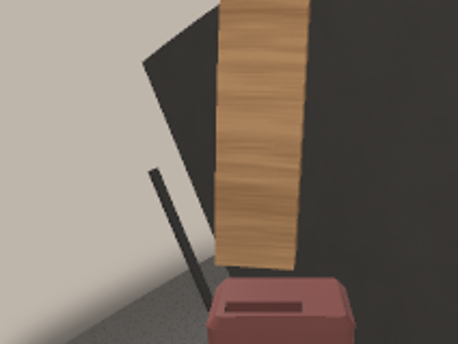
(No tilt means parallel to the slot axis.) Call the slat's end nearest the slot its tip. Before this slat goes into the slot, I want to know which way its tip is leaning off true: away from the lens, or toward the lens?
Toward the lens
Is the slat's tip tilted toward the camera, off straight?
Yes.
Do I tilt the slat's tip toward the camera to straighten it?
No.
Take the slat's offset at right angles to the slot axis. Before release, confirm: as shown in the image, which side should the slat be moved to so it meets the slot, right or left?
Right
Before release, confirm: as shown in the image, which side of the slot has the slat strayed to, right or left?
Left
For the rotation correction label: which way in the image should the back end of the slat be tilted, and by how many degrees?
Left, 3°
